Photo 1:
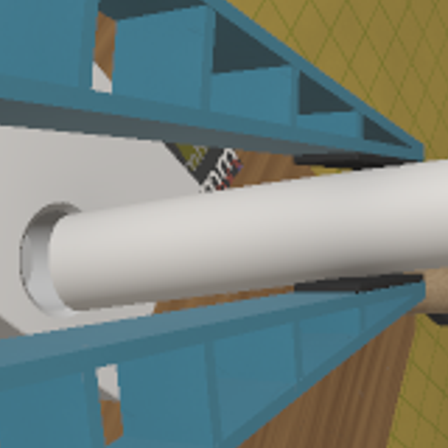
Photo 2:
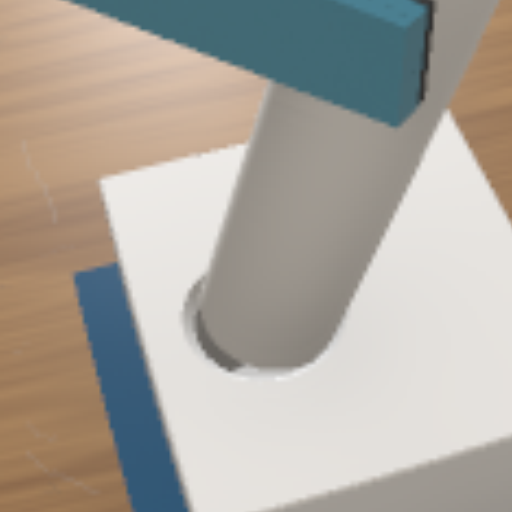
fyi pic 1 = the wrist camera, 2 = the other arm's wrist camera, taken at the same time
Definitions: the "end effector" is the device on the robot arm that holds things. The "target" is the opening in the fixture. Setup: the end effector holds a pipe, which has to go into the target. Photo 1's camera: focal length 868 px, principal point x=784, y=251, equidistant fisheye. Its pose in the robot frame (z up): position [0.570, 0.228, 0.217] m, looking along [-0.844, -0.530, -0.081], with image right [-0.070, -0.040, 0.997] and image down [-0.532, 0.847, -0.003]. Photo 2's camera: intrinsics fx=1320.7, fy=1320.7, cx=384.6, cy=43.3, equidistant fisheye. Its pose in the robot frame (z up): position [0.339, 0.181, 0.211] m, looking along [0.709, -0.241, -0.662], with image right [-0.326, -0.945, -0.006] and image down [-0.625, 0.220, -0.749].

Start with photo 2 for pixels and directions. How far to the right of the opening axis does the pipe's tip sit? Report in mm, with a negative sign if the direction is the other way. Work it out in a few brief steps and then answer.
Tip at x=268, y=308, opening at x=264, y=313
Gap along the axis ≈ 3.2 mm
Pushed straight in, it lands at x=270, y=321
Its miss has a component of 4.8 px to the right
Scale that way ≈ 6.58 px/mm
Offset = 4.8 / 6.58 = 0.7 mm
Final answer: 0.7

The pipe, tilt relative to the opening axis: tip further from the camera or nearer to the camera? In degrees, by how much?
further, 8°

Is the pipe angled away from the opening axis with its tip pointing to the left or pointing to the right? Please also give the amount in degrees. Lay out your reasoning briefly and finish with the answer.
Tip at x=268, y=308
30 mm back along its center line: x=315, y=193
If it were straight, that would be at x=252, y=172
The difference has a component of 59.5 px to the right
At about 7.55 px/mm, that's 59.5 / 7.55 = 7.9 mm
Its rear end leans asin(7.9 / 30) = 15° that way, so its tip points to the left
Final answer: left, 15°

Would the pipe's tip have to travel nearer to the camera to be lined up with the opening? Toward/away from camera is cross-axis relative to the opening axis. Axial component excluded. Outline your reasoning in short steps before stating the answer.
Photo 2: tip at x=268, y=308, opening at x=264, y=313
Photo 1: tip at x=75, y=263, opening at x=61, y=260
Let g be the gap along the axis, d the offset away from photo 2's camera, and s the offset to the right in photo 2
s ≈ 0.7 mm
In photo 2 it looks 0.6 mm out along the axis: 0.6 g + 0.8 d = 0.6
In photo 1 it looks 3.4 mm out along the axis: 0.61 g - 0.59 d + 0.53 s = 3.4
Solving: g = 3.3 mm, d = -1.7 mm
Final answer: no

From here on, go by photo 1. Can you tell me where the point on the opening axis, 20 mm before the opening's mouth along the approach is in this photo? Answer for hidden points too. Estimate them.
x=115, y=260

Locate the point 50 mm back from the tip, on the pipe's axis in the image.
x=264, y=236

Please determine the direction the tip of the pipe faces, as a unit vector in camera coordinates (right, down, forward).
[-0.97, 0.11, -0.19]

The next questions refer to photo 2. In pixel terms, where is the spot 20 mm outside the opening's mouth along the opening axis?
x=254, y=228

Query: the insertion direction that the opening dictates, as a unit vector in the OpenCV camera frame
[0.01, 0.75, 0.66]

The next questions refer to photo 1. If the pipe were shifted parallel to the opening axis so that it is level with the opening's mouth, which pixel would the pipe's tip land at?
x=66, y=262
